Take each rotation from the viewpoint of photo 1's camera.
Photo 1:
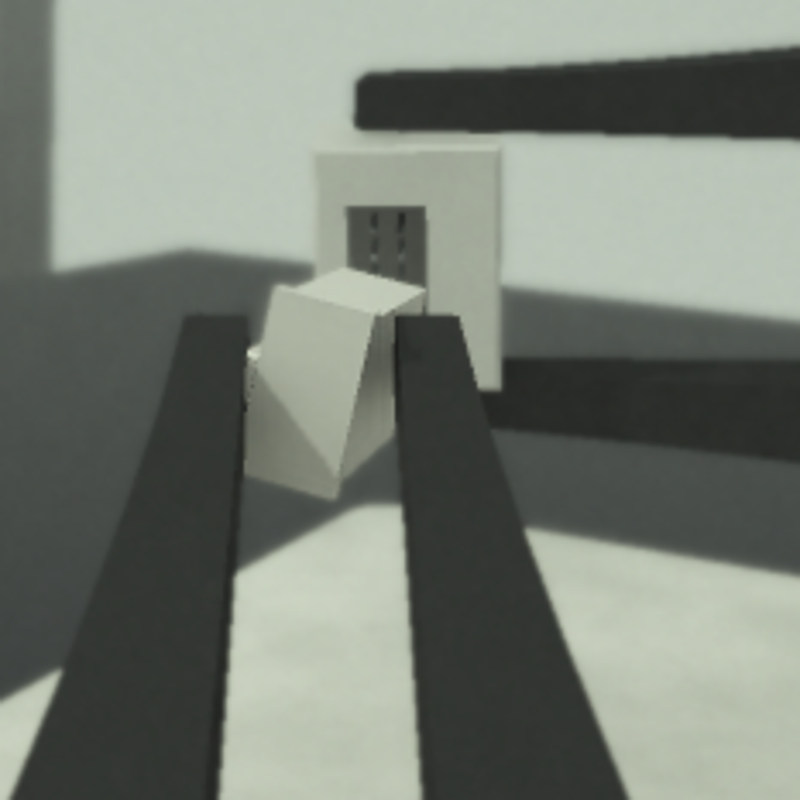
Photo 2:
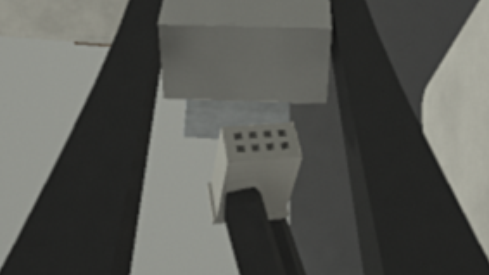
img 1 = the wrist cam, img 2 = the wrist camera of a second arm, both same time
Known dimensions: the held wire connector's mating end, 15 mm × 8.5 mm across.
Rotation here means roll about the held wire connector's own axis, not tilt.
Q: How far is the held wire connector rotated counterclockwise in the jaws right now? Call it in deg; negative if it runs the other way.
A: -13
